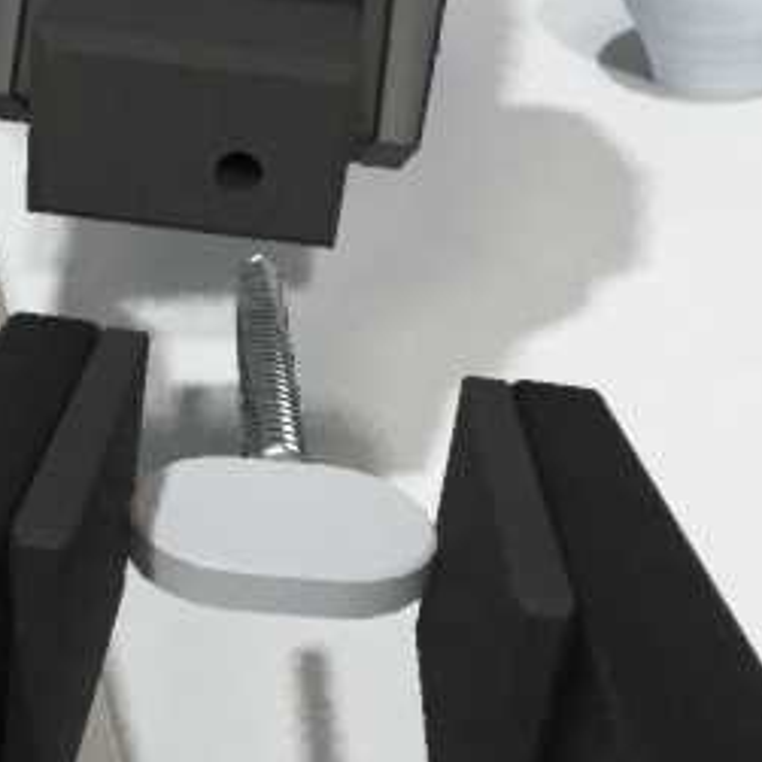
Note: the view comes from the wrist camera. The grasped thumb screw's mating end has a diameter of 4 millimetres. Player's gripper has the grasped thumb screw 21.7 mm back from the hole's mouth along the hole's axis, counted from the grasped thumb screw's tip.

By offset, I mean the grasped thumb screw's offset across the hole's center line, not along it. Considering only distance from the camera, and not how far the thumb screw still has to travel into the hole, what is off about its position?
It is too close to the camera

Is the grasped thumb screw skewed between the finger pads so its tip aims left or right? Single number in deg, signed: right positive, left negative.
-5

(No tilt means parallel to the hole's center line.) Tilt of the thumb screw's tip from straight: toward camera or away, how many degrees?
Away, 9°

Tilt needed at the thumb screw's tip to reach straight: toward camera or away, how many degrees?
Toward, 9°

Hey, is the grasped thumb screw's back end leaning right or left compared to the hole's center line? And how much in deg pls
Right, 3°

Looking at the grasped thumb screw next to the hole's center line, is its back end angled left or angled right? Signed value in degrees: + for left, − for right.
-3
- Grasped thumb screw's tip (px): [258, 277]
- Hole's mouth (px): [238, 173]
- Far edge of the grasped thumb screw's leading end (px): [256, 300]
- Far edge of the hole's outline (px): [236, 195]
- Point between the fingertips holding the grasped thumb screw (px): [287, 484]
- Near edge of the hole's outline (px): [240, 151]
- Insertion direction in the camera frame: [0.02, -0.46, 0.89]
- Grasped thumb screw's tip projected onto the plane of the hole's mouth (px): [266, 169]
